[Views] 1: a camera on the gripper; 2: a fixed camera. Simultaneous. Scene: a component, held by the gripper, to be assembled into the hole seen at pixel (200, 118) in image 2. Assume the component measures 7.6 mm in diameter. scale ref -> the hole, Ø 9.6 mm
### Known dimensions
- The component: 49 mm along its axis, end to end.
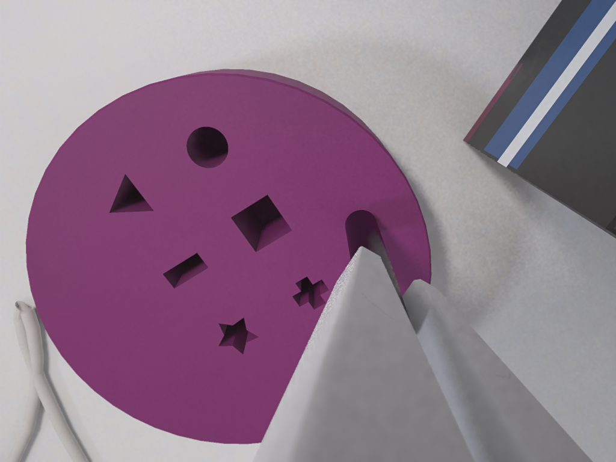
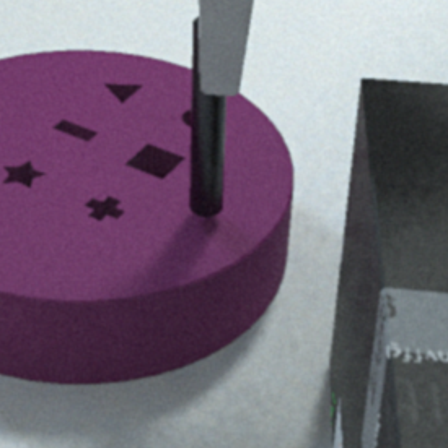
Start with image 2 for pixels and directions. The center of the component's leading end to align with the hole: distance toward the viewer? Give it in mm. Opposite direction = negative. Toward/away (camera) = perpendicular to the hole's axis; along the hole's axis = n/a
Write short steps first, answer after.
Image 2: leading end at [205, 210], hole at [200, 118]
Image 1: leading end at [360, 223], hole at [207, 147]
Let g be the gap along the axis, d the offset away from image 2's camera, and s the offset to the right in image 2
s ≈ 2.3 mm
In image 2 it looks -20.3 mm out along the axis: 0.83 g + 0.55 d = -20.3
In image 1 it looks 37.2 mm across the axis (down is positive): -0.95 d - 0.3 s = 37.2
Solving: g = 2.0 mm, d = -39.9 mm
Answer: -39.9
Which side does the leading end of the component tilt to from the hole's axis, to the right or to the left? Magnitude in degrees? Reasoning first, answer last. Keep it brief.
Leading end at [205, 210]
20 mm back along its center line: [207, 136]
If it were straight, that would be at [209, 135]
The difference has a component of 2.1 px to the left
At about 4.65 px/mm, that's 2.1 / 4.65 = 0.5 mm
Its tail end leans asin(0.5 / 20) = 1° that way, so its leading end points to the right
Answer: 1° right
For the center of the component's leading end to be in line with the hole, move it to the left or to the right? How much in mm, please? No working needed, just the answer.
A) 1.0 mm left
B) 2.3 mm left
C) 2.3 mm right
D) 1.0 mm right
B
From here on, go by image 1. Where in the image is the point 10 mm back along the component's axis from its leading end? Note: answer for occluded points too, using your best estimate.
[364, 239]
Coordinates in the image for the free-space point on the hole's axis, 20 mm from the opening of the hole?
[188, 166]
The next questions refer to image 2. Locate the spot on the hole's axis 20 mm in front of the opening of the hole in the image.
[204, 49]
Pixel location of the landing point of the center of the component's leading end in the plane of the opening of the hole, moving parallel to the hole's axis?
[205, 217]
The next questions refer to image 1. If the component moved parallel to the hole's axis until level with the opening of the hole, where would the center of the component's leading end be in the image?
[359, 220]
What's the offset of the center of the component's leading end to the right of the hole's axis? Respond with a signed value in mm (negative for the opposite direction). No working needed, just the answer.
35.6
